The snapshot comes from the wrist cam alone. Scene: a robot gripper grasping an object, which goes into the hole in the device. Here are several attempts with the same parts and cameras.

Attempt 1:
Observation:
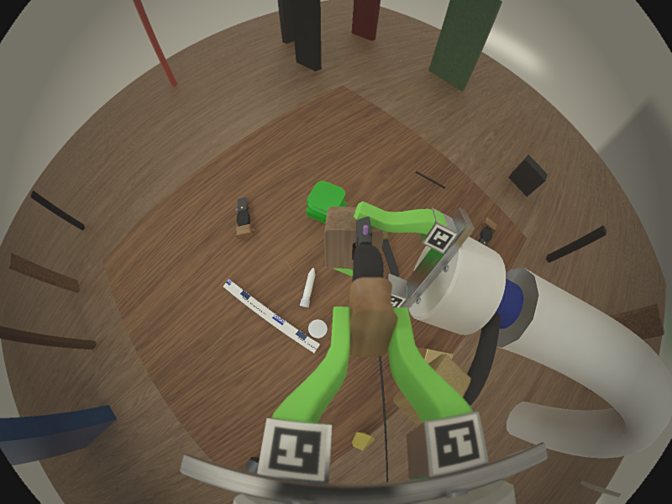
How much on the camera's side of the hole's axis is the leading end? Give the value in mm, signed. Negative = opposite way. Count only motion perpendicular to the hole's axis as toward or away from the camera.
17.4

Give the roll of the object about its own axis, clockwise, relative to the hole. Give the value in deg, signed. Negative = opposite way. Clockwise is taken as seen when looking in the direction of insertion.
0
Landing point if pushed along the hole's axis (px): x=362, y=228

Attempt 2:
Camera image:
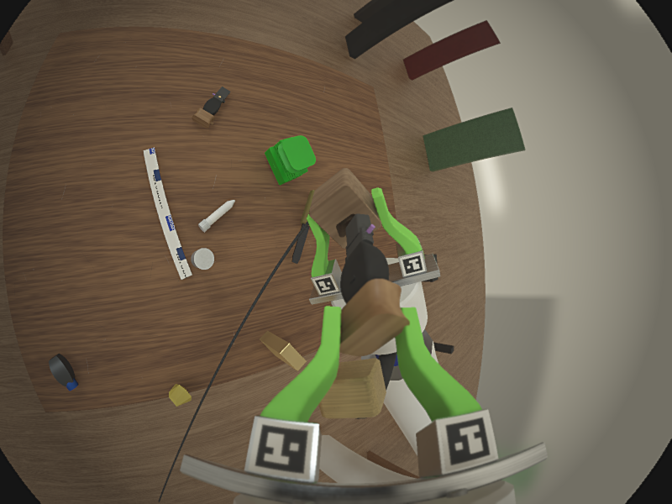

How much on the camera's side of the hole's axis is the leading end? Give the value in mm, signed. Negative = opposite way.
3.3

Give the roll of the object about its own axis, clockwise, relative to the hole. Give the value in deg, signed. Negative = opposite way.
-20
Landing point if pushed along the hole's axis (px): x=355, y=219

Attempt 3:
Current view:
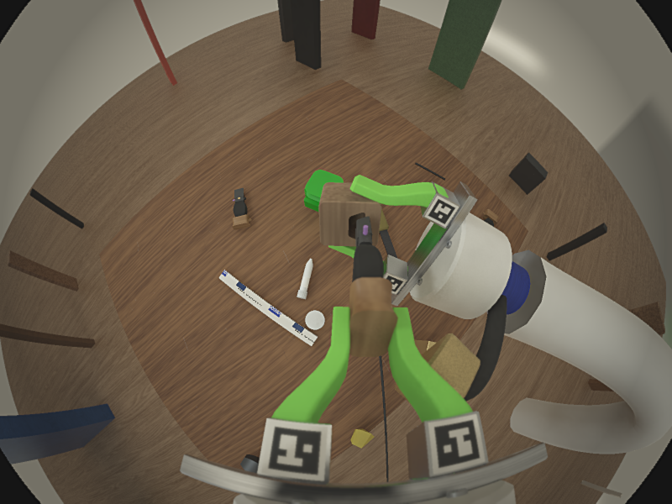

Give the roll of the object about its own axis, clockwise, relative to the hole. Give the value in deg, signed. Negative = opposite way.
0
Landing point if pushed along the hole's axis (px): x=362, y=227

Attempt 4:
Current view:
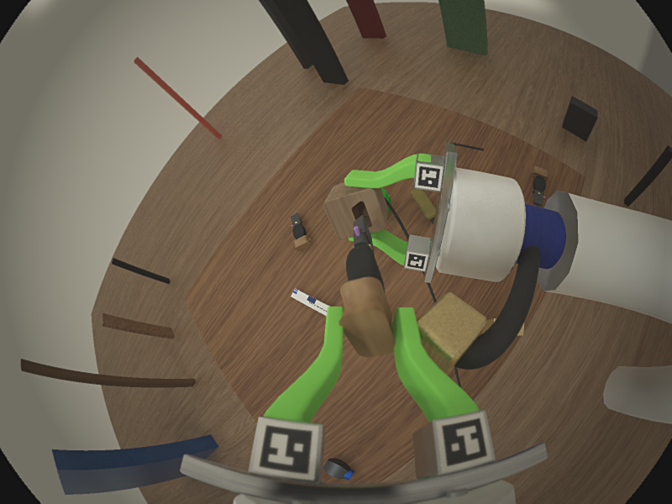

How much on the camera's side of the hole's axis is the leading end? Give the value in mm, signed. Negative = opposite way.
1.2

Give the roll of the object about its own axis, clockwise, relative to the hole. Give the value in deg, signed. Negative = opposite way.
1
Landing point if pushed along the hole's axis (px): x=364, y=214

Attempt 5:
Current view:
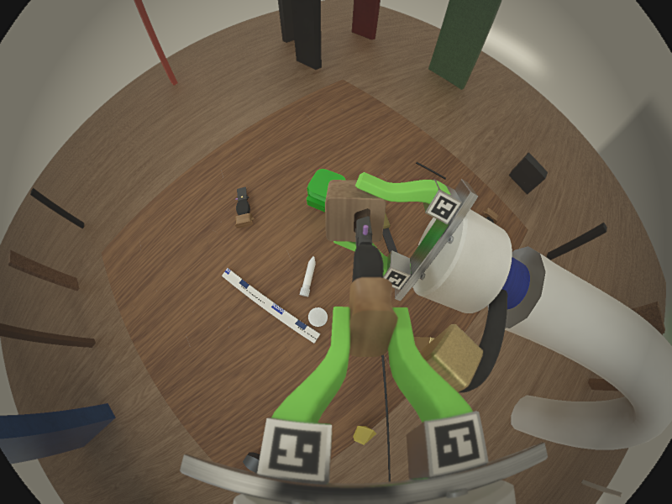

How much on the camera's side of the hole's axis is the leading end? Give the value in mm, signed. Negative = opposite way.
0.0

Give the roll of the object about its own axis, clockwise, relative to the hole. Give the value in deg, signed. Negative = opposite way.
0
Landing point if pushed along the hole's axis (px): x=361, y=222
